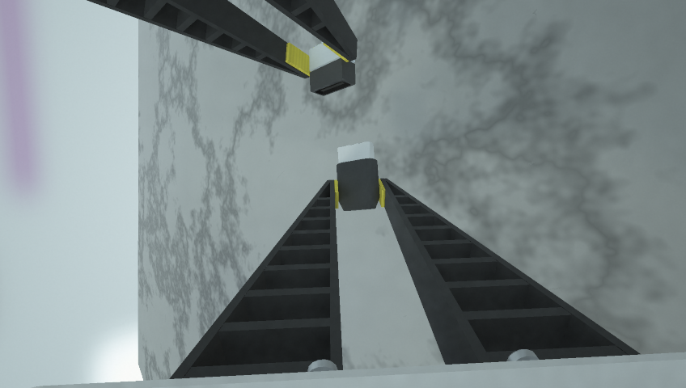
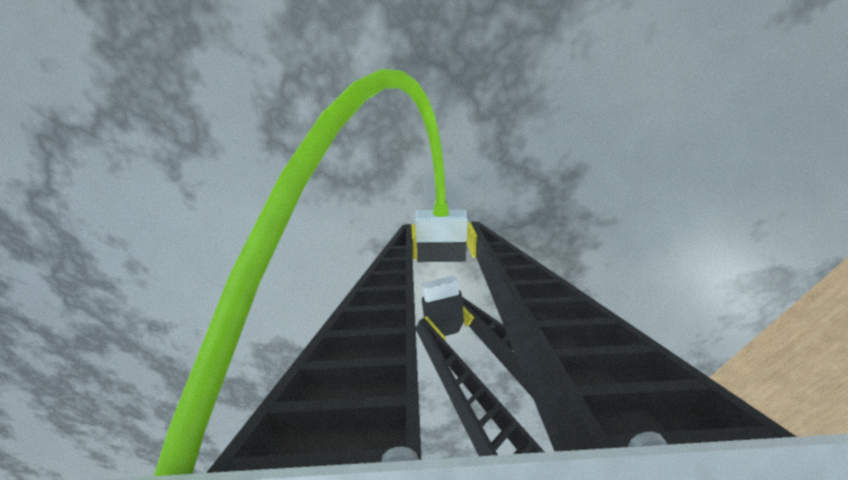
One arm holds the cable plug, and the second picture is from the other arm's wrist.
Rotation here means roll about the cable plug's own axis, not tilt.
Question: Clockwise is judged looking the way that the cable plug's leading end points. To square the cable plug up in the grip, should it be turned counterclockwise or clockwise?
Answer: Clockwise
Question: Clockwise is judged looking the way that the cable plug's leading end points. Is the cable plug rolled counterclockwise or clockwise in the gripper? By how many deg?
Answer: 29° counterclockwise
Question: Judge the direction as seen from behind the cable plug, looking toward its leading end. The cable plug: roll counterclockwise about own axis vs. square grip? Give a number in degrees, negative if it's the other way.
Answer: 29
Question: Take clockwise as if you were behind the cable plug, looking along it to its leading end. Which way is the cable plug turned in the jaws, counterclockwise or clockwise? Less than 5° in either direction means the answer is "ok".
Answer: Counterclockwise
